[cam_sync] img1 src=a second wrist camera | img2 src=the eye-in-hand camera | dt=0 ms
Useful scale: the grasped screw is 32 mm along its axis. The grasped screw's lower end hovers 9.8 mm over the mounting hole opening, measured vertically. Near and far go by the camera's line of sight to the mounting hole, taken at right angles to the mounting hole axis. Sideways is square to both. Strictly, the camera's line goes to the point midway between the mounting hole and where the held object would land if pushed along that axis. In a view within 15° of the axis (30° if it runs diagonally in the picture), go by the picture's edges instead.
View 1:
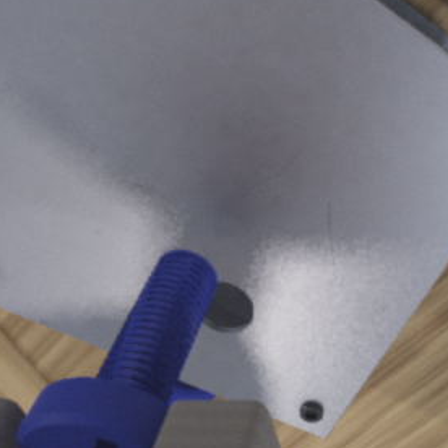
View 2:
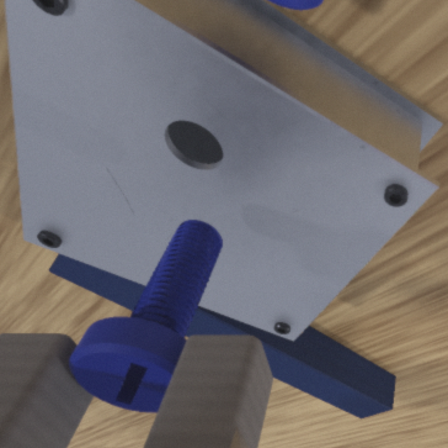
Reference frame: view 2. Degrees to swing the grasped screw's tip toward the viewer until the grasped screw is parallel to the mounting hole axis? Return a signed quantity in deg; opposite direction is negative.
10

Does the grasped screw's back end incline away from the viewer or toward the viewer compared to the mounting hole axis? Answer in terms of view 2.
toward

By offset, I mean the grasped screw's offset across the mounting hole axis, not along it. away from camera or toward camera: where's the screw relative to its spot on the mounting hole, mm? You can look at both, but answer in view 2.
away from camera, 9 mm

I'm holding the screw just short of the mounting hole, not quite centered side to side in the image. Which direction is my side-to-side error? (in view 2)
Rightward.

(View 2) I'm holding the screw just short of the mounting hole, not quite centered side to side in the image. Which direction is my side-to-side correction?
Leftward.
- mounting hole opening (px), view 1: (223, 308)
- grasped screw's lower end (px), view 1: (188, 272)
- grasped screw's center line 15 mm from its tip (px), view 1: (152, 349)
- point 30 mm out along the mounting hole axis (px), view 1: (170, 435)
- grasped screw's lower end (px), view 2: (200, 237)
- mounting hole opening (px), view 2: (194, 146)
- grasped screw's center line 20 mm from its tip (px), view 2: (162, 318)
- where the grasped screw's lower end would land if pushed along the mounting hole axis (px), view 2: (216, 199)
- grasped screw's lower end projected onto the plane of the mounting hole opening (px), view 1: (206, 241)
